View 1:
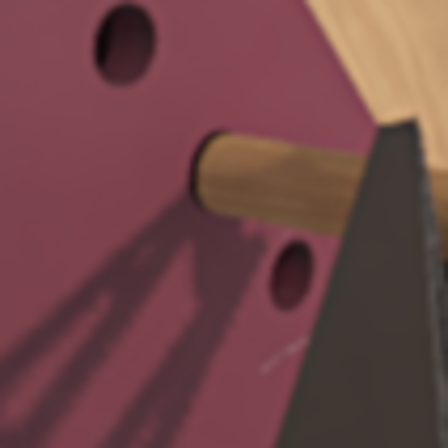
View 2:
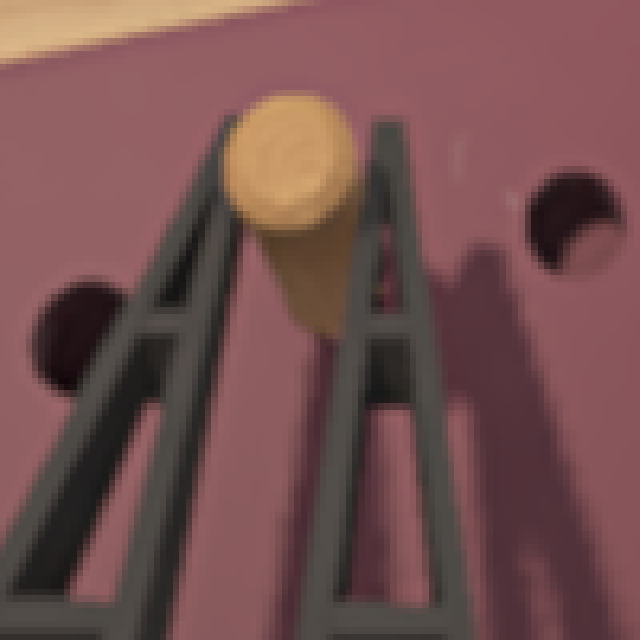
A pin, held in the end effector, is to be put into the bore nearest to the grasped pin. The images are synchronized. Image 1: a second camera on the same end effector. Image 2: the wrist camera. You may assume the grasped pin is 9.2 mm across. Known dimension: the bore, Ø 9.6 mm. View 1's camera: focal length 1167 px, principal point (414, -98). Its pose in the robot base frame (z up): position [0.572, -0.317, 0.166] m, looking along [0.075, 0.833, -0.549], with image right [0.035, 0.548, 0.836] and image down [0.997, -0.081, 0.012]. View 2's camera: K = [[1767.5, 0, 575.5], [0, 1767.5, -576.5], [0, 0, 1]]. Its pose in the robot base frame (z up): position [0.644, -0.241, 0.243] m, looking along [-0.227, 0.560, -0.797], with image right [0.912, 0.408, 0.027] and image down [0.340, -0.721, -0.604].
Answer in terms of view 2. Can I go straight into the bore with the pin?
Yes. It's lined up and straight, so guide it straight in.
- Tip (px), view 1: (216, 171)
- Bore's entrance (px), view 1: (216, 170)
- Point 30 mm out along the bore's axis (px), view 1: (425, 208)
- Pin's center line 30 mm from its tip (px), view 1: (426, 210)
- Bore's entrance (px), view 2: (335, 279)
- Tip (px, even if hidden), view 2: (335, 281)
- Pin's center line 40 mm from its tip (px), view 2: (290, 160)
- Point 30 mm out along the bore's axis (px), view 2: (303, 194)
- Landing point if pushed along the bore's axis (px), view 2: (335, 281)
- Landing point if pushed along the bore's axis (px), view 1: (215, 171)

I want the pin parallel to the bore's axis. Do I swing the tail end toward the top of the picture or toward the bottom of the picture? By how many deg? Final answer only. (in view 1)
0 degrees

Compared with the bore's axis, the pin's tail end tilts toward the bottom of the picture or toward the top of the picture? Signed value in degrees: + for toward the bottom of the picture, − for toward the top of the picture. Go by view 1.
0
